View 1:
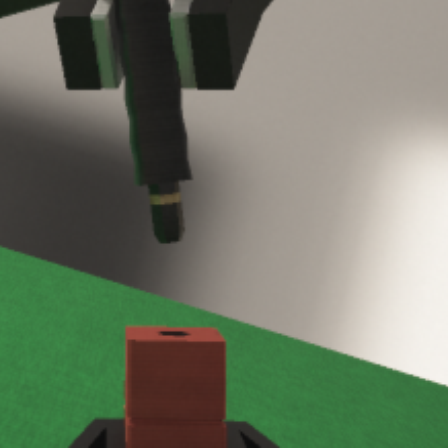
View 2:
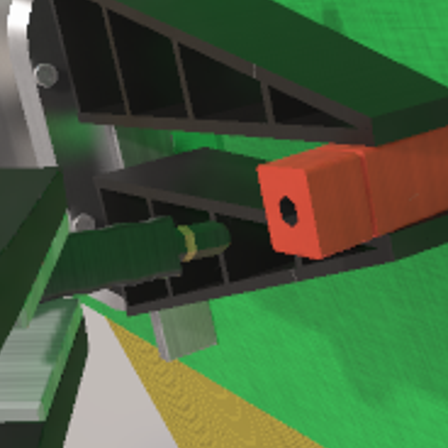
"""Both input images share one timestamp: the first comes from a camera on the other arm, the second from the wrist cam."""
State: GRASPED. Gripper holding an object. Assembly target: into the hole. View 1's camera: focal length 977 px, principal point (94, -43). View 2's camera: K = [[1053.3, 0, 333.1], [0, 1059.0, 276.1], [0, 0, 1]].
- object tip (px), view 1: (170, 241)
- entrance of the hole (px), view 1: (173, 333)
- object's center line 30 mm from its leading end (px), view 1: (143, 15)
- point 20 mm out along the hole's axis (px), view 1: (173, 171)
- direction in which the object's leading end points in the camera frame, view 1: [0.11, 0.98, -0.17]
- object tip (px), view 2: (225, 236)
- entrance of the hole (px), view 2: (288, 211)
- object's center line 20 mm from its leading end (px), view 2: (69, 264)
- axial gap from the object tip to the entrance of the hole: 11 mm
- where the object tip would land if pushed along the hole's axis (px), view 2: (296, 211)
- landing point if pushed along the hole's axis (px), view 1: (170, 331)
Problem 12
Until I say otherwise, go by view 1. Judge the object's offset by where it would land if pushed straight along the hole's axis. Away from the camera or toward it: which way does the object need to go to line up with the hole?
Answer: toward
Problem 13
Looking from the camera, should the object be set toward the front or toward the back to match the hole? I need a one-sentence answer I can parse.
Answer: It should be set toward the front.
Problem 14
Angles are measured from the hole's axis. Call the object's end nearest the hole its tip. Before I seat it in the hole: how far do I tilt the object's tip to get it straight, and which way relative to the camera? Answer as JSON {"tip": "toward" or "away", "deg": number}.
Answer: {"tip": "toward", "deg": 3}
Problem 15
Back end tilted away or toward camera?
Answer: toward
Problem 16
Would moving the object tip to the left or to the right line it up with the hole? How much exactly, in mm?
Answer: 0 mm
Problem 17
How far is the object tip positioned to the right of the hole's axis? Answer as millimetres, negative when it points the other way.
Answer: 0
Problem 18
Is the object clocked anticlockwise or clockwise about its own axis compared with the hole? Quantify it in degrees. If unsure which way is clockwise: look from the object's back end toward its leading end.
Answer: Unclear from this view: somewhere between 6 degrees clockwise and 25 degrees anticlockwise. A closer look or another angle would help.
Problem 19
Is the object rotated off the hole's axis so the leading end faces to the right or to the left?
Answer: right
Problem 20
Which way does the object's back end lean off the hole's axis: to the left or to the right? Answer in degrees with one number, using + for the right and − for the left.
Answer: -7
